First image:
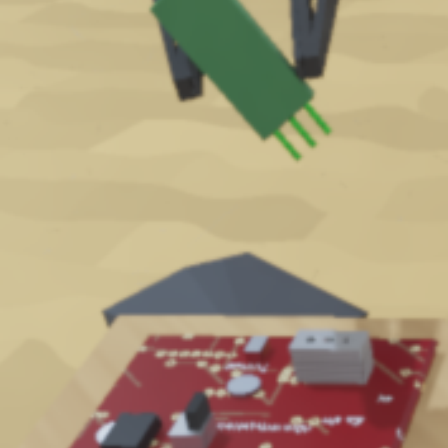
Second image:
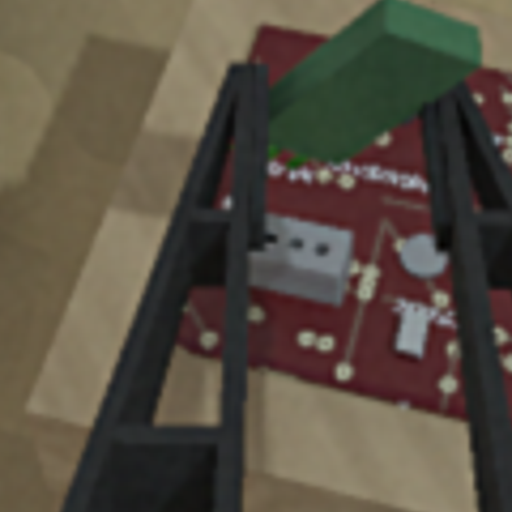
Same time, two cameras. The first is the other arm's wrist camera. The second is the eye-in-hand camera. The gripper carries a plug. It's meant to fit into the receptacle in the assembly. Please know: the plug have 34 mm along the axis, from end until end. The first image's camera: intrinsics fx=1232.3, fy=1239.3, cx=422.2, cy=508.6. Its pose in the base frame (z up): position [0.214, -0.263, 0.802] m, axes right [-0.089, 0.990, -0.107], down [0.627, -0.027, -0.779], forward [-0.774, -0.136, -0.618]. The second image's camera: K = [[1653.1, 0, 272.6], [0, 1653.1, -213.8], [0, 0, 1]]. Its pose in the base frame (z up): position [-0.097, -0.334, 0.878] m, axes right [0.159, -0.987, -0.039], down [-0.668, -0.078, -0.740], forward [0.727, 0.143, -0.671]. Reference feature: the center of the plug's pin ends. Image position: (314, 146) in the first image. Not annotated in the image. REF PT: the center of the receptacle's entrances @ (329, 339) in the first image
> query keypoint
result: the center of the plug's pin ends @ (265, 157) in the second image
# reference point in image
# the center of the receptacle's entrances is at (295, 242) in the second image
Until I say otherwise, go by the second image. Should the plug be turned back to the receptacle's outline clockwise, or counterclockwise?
clockwise

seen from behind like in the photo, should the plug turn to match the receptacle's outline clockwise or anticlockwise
clockwise

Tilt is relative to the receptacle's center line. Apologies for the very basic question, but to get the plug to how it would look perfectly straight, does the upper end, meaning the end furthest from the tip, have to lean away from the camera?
Yes

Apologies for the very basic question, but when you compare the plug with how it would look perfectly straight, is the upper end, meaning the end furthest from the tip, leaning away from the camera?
No
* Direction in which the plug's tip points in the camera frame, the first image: [0.63, 0.67, 0.39]
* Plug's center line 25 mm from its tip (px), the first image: (213, 27)

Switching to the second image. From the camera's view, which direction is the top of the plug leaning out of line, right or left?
Right

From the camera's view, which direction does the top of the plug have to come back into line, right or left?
Left
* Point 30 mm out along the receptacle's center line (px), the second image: (288, 102)

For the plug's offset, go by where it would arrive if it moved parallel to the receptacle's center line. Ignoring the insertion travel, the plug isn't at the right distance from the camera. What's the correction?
Move it farther from the camera.

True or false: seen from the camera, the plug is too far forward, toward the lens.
True
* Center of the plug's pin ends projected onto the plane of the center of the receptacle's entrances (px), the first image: (342, 312)
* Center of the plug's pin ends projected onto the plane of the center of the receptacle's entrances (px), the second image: (275, 309)
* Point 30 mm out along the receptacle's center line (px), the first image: (301, 185)
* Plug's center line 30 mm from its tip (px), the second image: (414, 44)

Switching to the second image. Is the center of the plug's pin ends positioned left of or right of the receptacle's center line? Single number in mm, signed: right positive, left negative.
-3.1

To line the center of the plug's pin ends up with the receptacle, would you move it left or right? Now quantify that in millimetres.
Right, 3.1 mm
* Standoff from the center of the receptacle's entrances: 32.6 mm
